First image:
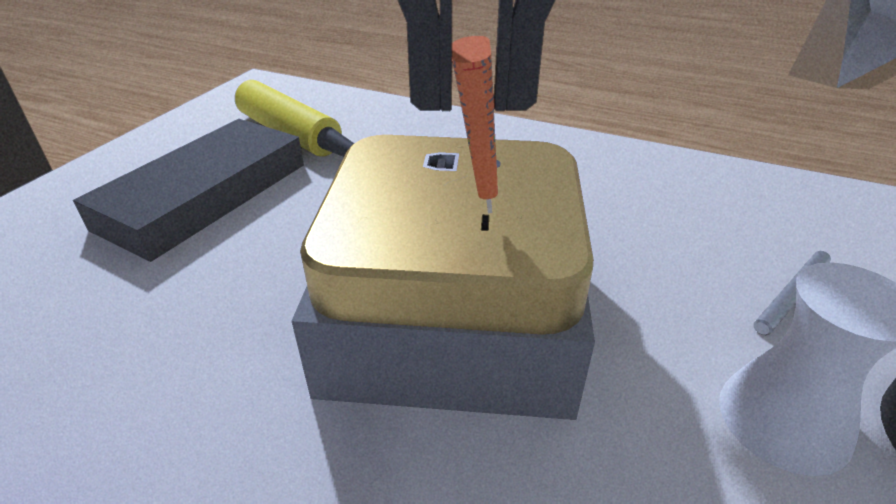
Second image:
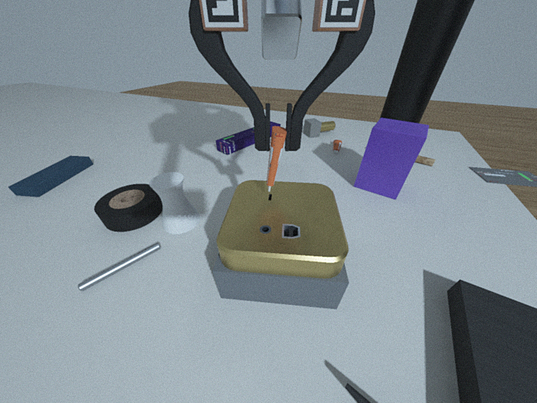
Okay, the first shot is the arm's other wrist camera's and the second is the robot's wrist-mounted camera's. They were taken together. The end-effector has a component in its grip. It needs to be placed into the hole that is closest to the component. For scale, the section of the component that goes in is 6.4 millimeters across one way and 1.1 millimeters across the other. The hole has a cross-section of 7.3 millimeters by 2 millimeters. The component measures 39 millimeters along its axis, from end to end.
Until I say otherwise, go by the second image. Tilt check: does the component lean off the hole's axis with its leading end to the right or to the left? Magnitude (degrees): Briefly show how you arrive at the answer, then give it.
Leading end at (269, 189)
30 mm back along its center line: (276, 145)
If it were straight, that would be at (269, 145)
The difference has a component of 7.5 px to the right
At about 1.74 px/mm, that's 7.5 / 1.74 = 4.3 mm
Its tail end leans asin(4.3 / 30) = 8° that way, so its leading end points to the left
=> 8° left

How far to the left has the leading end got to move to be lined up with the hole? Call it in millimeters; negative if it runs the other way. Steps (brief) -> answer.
Leading end at (269, 189), hole at (270, 197)
Gap along the axis ≈ 5.9 mm
Pushed straight in, it lands at (269, 196)
Its miss has a component of 1.1 px to the left
Scale that way ≈ 1.47 px/mm
Offset = 1.1 / 1.47 = 0.7 mm
=> -0.7

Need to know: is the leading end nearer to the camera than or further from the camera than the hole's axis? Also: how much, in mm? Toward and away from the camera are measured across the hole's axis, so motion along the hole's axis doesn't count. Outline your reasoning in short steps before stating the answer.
The second image: leading end at (269, 189), hole at (270, 197)
The first image: leading end at (489, 205), hole at (485, 222)
Let g be the gap along the axis, d the offset away from the second image's camera, and s the offset to the right in the second image
s ≈ -0.8 mm
In the second image it looks 5.4 mm out along the axis: 0.8 g + 0.6 d = 5.4
In the first image it looks 4.2 mm out along the axis: 0.82 g - 0.58 d - 0.04 s = 4.2
Solving: g = 5.9 mm, d = 1.1 mm
=> 1.1 mm further

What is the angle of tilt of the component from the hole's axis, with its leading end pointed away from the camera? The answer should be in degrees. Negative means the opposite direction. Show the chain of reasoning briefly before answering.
If it were straight, the component would be seen about 55° from end-on
It's seen about 58° from end-on
Its tail end leans 58 - 55 = 3° further from the camera, so its leading end points nearer to the camera
=> -3

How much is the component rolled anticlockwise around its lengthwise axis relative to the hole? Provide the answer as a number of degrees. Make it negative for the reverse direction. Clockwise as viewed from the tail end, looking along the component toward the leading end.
5
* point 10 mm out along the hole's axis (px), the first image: (486, 188)
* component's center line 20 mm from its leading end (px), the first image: (480, 133)
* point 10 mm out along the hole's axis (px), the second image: (270, 184)
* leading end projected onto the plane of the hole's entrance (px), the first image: (488, 225)

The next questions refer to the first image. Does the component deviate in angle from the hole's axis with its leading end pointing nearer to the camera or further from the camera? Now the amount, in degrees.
3° further

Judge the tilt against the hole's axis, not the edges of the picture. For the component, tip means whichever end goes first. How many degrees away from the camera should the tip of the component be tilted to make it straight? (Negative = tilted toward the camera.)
-3°
